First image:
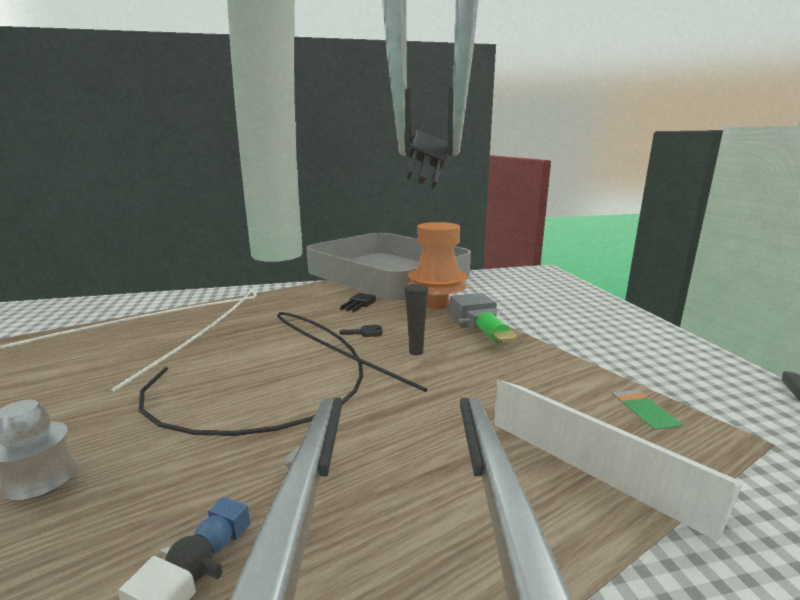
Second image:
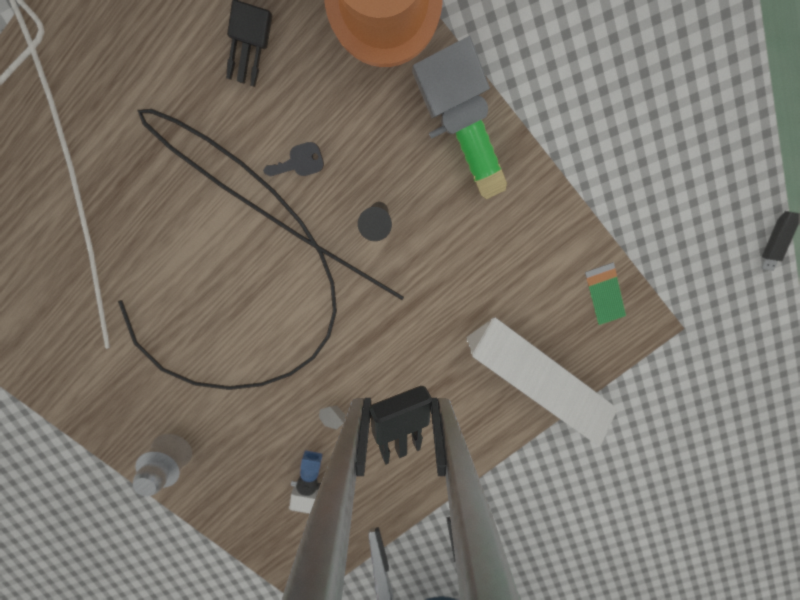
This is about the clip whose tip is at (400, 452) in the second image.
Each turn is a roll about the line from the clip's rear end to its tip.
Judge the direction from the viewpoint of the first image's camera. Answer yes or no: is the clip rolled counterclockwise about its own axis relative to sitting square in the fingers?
no

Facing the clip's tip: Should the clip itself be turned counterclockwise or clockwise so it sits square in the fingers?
counterclockwise
